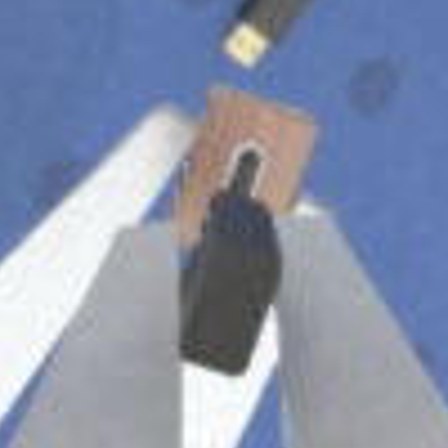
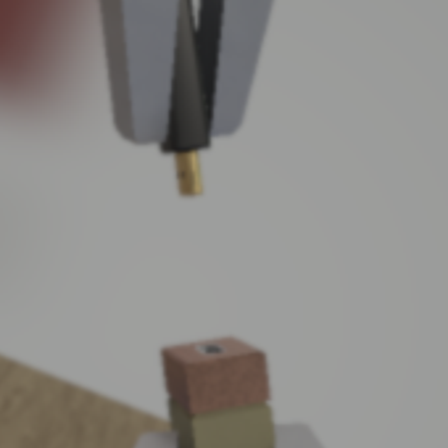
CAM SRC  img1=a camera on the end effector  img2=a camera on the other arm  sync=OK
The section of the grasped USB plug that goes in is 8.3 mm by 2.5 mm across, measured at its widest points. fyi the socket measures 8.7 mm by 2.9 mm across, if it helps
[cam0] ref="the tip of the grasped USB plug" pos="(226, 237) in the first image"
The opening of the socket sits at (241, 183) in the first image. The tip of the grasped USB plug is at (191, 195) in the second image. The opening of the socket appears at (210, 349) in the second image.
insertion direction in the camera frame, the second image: [0.13, 0.98, 0.14]
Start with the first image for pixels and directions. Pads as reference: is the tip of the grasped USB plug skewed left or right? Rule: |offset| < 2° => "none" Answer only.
none
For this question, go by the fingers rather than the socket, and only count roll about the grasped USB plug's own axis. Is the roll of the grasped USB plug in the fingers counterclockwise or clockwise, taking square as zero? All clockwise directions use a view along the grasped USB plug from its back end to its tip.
clockwise
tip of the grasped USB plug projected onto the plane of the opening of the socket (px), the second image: (210, 353)
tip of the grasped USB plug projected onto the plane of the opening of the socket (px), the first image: (224, 209)
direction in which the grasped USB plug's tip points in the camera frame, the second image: [0.13, 0.98, 0.14]
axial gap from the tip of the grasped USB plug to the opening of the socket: 26 mm
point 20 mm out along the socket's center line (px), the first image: (244, 202)
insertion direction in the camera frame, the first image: [0.04, 0.00, 1.00]
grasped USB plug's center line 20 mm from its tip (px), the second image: (175, 70)
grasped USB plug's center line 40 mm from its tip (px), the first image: (229, 298)
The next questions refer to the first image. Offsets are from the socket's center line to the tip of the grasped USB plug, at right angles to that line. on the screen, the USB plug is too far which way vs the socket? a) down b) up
a
